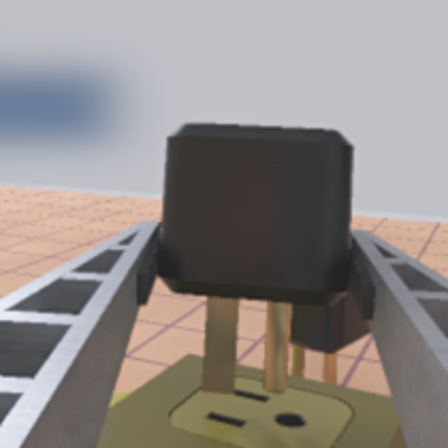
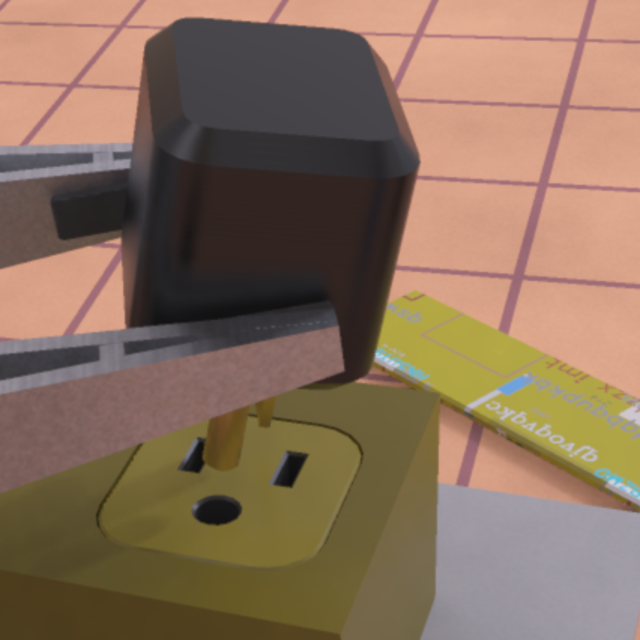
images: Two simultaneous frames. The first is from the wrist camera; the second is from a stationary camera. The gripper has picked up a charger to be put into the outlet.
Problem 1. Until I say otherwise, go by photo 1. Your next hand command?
Tilt the charger's top 11° closer to the camera, pivoting on its leading end. Roll it 23° clockwise, as seen from its top. Shift the charger 3.6 mm right and 1.3 mm farther from the camera. Then push it straight in.
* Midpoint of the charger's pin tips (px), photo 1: (244, 388)
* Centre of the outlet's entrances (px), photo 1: (262, 413)
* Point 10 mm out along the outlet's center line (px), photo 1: (263, 364)
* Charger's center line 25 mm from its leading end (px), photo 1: (251, 261)
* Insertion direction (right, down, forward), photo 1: [-0.01, 1.00, 0.10]
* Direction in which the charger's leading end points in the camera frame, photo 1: [-0.07, 0.99, -0.08]
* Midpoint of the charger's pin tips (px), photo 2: (217, 434)
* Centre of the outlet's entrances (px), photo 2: (231, 483)
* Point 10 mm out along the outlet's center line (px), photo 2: (227, 420)
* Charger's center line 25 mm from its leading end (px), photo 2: (245, 271)
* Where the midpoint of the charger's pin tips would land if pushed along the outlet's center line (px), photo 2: (219, 468)
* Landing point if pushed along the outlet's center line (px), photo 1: (244, 414)
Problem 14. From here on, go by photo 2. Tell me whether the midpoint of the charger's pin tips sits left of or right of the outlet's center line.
Left
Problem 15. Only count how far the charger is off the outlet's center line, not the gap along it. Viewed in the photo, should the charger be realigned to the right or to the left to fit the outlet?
Right
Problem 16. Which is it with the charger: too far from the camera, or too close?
Too far from the camera, 3.5 mm.
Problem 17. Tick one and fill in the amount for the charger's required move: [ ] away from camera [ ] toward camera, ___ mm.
Toward camera, 3.5 mm
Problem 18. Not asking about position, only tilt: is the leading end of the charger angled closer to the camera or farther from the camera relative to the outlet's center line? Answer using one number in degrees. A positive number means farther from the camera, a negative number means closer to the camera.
2
